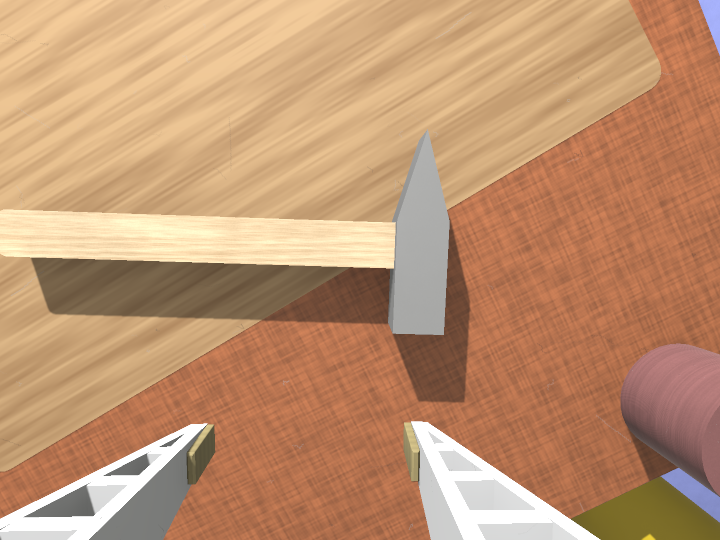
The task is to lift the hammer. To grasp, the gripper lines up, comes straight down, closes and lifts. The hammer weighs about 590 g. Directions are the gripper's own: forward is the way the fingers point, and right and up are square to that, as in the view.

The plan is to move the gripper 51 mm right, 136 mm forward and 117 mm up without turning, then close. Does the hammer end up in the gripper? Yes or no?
No

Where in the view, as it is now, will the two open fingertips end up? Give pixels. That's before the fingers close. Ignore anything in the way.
(381, 113) and (466, 113)

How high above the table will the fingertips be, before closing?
14 mm

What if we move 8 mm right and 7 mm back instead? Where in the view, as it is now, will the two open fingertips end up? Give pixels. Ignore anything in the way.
(241, 451) and (441, 449)

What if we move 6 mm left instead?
(191, 438) and (379, 436)
